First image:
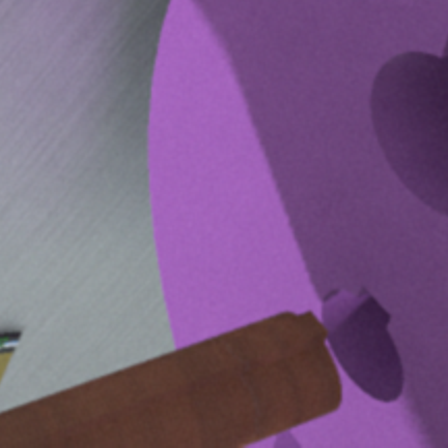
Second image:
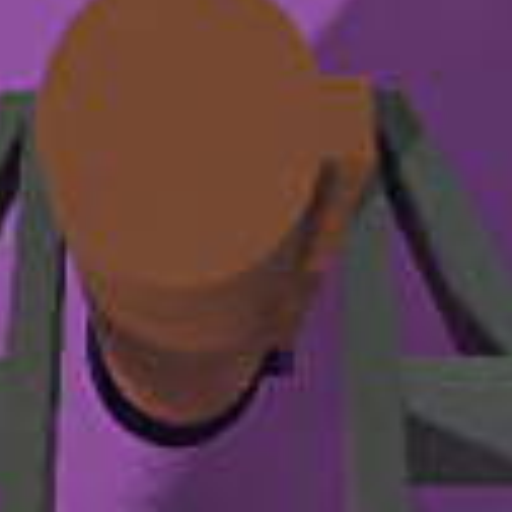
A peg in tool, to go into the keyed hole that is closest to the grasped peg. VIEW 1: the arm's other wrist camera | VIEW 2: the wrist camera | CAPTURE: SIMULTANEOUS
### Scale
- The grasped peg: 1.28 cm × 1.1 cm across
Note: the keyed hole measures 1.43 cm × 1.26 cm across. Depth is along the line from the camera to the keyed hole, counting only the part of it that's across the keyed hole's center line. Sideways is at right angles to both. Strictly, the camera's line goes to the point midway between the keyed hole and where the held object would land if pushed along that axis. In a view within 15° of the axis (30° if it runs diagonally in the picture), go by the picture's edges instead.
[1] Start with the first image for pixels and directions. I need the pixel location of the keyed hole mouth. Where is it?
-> (360, 344)

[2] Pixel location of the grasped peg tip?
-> (306, 360)

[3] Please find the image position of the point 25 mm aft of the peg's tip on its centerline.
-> (110, 434)

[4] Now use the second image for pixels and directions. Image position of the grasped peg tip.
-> (183, 323)

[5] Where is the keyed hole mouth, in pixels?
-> (176, 337)

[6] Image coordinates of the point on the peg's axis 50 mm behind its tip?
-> (181, 203)

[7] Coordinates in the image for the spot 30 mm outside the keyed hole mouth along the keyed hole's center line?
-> (171, 285)

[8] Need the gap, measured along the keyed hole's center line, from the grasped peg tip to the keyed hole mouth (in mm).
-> 7.4 mm

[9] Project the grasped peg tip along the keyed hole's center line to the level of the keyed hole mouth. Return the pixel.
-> (184, 334)

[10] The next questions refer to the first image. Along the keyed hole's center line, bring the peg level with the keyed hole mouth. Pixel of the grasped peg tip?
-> (360, 340)

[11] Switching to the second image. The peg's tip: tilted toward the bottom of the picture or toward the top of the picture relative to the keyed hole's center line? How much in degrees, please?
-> 0°

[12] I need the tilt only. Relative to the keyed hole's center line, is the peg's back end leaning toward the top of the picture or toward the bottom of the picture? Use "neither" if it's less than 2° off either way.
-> neither
